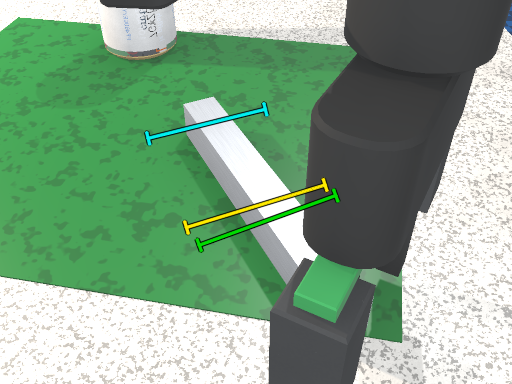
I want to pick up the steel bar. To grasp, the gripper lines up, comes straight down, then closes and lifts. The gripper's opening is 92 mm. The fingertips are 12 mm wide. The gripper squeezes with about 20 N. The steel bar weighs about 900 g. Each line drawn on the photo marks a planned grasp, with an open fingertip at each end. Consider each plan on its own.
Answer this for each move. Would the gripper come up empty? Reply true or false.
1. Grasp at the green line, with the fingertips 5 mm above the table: false
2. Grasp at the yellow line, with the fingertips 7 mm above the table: false
